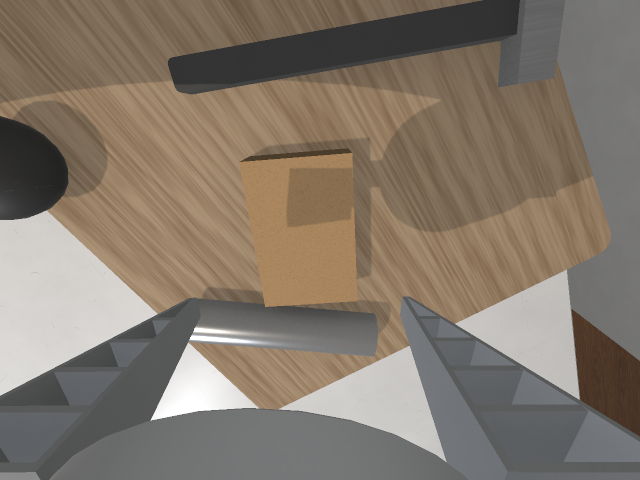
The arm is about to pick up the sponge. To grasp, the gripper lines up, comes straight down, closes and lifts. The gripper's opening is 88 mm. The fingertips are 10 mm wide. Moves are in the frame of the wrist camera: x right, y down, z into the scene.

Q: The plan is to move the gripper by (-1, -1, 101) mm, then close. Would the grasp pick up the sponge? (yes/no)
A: yes

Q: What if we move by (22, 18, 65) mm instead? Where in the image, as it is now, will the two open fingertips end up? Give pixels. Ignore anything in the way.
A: (273, 312) and (407, 311)

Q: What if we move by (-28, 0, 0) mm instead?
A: (133, 307) and (335, 306)
